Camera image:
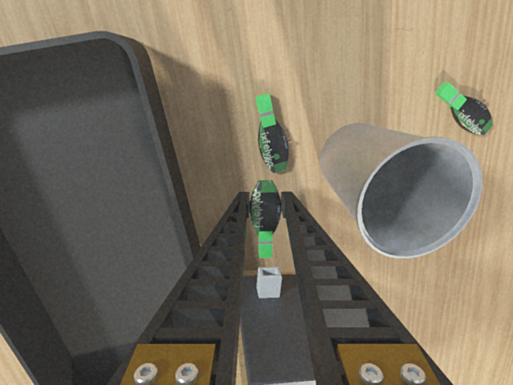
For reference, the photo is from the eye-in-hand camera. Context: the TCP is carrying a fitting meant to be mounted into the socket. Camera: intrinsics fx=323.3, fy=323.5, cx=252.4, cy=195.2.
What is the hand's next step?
Tilt the fitting's back end 5° to the right, pivoting on its tip. Turn it 5° anticlockwise, as seen from its back end. Shift the fitting 3.3 mm to the right and 3.4 mm nearer to the camera. Then guide it straight in.
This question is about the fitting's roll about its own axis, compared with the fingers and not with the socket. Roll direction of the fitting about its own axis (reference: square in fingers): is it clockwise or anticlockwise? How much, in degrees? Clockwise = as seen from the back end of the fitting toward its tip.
Hard to tell from this view: somewhere between 18° clockwise and 13° anticlockwise. A closer look or another angle would help.
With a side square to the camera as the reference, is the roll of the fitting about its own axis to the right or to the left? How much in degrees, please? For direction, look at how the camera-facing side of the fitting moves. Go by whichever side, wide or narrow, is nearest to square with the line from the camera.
Can't tell exactly from this view: somewhere between 21° left and 10° right. A closer look or another angle would help.
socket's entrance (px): (270, 271)
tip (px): (265, 255)
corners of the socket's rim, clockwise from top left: (262, 268), (275, 268), (277, 274), (263, 274)
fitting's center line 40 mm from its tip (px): (265, 184)
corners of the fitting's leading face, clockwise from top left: (258, 253), (271, 253), (272, 257), (259, 258)
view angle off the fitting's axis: 58°
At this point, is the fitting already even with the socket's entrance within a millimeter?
no
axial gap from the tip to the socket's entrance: 7.5 mm
